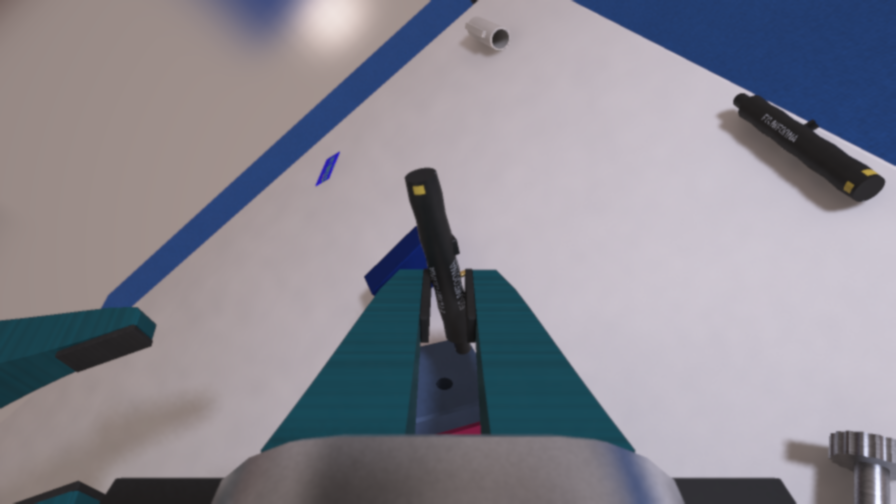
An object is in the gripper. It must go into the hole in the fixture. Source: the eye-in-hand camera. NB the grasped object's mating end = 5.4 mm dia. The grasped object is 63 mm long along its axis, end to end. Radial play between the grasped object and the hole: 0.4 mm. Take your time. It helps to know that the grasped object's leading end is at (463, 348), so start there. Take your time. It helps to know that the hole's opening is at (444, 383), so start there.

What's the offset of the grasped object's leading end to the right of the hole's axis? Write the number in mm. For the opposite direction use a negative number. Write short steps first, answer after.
Leading end at (463, 348), hole at (444, 383)
Gap along the axis ≈ 21.8 mm
Pushed straight in, it lands at (462, 396)
Its miss has a component of 18.0 px to the right
Scale that way ≈ 2.81 px/mm
Offset = 18.0 / 2.81 = 6.4 mm
Answer: +6.4
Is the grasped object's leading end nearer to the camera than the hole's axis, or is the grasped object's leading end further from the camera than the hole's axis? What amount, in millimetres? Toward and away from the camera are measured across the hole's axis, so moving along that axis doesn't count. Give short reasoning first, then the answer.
Leading end at (463, 348), hole at (444, 383)
Gap along the axis ≈ 21.8 mm
Pushed straight in, it lands at (462, 396)
Its miss has a component of 12.7 px nearer to the camera
Scale that way ≈ 2.09 px/mm
Offset = 12.7 / 2.09 = 6.1 mm
Answer: Nearer, 6.1 mm
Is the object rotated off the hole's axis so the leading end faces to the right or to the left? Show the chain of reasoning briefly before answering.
Leading end at (463, 348)
50 mm back along its center line: (431, 218)
If it were straight, that would be at (466, 210)
The difference has a component of 34.9 px to the left
At about 3.64 px/mm, that's 34.9 / 3.64 = 9.6 mm
Its back end leans asin(9.6 / 50) = 11° that way, so its leading end points to the right
Answer: Right
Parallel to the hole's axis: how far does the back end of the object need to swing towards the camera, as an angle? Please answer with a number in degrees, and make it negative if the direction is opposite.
-3
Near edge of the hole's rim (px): (444, 390)
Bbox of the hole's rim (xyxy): [436, 377, 452, 390]
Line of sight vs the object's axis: 46°
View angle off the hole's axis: 45°
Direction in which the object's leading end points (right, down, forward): [0.19, 0.82, 0.54]
